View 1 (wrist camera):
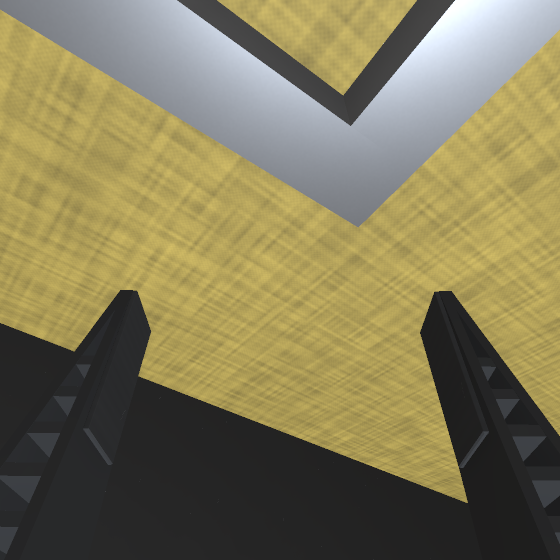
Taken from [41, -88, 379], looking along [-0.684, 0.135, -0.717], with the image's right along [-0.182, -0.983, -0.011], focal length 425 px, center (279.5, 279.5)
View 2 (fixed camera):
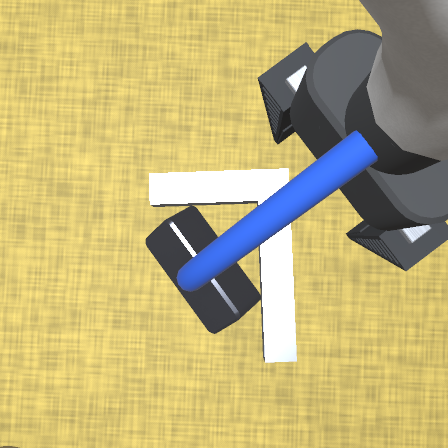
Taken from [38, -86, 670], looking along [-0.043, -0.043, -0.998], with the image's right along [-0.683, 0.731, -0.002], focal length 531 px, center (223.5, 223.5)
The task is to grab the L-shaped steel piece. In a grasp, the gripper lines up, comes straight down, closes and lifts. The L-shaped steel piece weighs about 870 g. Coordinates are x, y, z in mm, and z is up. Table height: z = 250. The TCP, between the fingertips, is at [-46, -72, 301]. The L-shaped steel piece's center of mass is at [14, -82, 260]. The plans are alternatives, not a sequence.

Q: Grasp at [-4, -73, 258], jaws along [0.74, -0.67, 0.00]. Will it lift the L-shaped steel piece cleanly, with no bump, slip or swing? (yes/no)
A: yes

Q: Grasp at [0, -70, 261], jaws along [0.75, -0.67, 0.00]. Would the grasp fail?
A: No

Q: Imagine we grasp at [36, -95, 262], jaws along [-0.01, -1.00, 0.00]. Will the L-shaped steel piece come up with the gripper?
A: No

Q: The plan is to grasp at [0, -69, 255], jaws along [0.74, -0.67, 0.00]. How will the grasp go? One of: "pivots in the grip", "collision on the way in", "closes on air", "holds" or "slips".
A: holds

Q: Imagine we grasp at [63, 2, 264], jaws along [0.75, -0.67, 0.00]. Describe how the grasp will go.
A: It swings in the fingers, since they grip too far from its center of mass.

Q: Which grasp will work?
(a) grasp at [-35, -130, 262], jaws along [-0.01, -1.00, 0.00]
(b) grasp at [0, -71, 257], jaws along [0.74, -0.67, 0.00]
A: (b)
